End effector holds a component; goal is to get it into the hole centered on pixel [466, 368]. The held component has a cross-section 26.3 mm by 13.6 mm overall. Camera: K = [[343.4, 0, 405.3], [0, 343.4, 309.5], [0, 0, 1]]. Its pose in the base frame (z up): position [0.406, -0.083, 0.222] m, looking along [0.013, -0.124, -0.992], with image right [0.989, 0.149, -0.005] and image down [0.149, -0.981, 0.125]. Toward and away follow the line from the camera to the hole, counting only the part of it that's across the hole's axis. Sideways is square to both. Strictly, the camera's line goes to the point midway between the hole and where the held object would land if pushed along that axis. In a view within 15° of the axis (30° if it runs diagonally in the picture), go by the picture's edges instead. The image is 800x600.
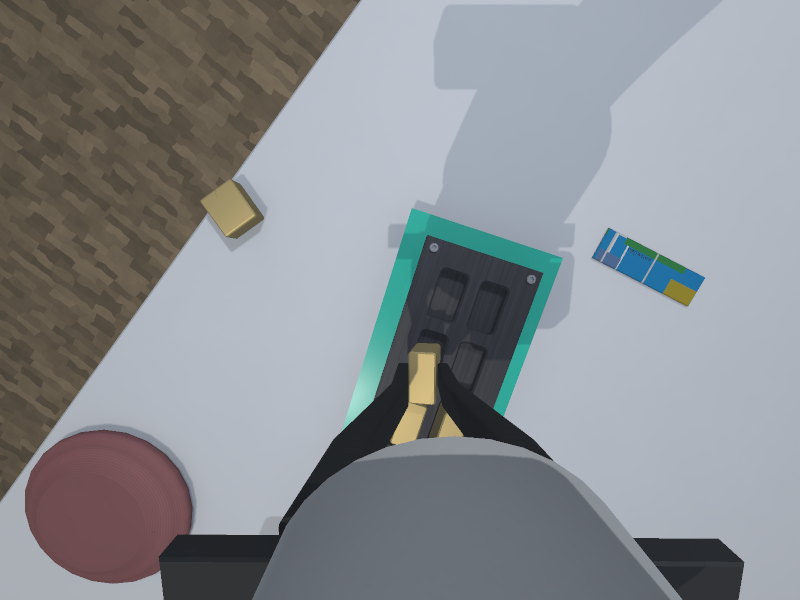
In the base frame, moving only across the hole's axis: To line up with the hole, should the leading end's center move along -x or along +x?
+x
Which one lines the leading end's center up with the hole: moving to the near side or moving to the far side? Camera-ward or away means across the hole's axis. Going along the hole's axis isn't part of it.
Far side
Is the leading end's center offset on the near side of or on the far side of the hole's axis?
Near side
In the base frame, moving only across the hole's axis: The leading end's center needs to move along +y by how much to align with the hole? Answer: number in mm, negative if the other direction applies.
0.1
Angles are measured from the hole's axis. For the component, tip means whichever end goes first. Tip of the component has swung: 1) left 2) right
2
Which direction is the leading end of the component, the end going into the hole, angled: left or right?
right
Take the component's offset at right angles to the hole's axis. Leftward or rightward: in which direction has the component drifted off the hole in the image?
Leftward
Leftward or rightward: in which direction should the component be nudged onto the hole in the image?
Rightward
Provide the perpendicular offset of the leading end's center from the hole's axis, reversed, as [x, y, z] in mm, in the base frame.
[23.1, 0.1, 0.0]
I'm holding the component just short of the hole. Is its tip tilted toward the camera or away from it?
Away from the camera.
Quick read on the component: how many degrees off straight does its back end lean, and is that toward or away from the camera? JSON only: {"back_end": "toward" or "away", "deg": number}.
{"back_end": "toward", "deg": 5.0}
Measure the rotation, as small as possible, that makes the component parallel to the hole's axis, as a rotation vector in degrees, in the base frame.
[-1, 11, 0]
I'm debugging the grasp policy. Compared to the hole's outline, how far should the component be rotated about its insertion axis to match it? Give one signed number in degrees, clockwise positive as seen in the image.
17.6°
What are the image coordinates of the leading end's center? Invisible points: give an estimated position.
(427,366)
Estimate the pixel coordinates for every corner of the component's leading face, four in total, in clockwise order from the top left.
(417,343), (439,344), (438,388), (416,387)
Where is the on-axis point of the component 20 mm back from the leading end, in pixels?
(422,377)
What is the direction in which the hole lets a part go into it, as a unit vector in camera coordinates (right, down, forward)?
[0.01, -0.12, 0.99]
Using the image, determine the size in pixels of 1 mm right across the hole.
1.8
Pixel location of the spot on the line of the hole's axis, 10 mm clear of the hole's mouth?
(470,373)
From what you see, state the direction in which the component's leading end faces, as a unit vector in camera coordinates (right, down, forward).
[0.19, -0.11, 0.98]
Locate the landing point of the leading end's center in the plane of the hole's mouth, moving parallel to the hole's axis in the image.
(427,362)
